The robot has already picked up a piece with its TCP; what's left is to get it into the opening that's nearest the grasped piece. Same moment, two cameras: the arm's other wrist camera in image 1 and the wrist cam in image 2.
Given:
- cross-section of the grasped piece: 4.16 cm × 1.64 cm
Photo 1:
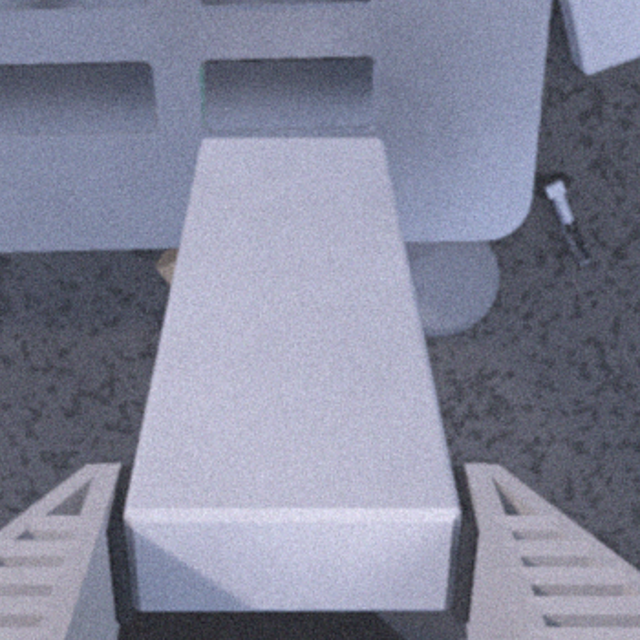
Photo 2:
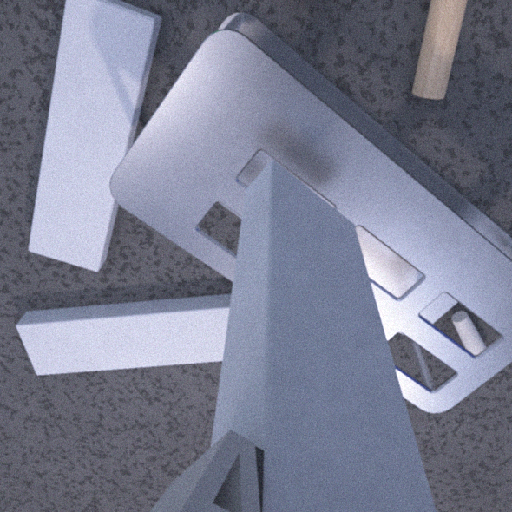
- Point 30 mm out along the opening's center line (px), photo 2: [286, 223]
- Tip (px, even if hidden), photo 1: [292, 171]
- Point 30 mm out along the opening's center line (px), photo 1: [290, 132]
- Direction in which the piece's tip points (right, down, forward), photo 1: [0.00, -0.55, 0.84]
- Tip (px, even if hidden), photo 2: [300, 207]
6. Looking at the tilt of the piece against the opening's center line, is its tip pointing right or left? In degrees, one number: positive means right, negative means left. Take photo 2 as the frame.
-1
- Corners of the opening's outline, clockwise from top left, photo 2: [260, 149], [336, 208], [311, 235], [236, 179]
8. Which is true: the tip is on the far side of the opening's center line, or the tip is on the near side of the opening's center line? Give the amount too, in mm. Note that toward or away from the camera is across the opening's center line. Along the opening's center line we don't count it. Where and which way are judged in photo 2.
Near side, 7.0 mm
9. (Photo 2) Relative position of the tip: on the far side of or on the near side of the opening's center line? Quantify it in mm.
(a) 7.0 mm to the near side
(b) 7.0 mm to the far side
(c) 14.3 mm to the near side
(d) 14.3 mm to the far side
a
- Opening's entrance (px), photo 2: [287, 194]
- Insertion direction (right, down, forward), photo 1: [-0.02, -0.53, 0.85]
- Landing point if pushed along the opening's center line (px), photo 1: [290, 132]
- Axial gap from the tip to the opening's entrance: 30.7 mm
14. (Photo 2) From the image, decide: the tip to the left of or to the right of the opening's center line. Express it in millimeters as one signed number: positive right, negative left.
+5.6
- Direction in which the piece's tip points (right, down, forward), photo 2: [0.00, -0.49, 0.87]
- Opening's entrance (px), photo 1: [288, 96]
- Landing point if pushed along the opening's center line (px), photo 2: [299, 178]
